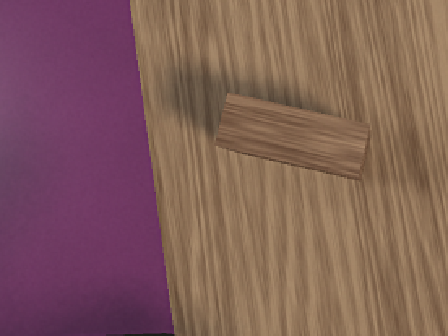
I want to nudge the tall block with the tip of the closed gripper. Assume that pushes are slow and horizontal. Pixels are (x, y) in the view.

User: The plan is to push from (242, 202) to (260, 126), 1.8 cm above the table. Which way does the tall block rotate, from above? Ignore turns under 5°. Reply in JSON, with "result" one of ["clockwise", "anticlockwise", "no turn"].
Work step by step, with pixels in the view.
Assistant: In the view, it goes mostly up.
The center of mass is at (301, 141). Projected to the push's height, it's at (305, 144).
The push's line passes left of the center of mass.
Pushing up, left of the center of mass, turns it clockwise.
Answer: {"result": "clockwise"}
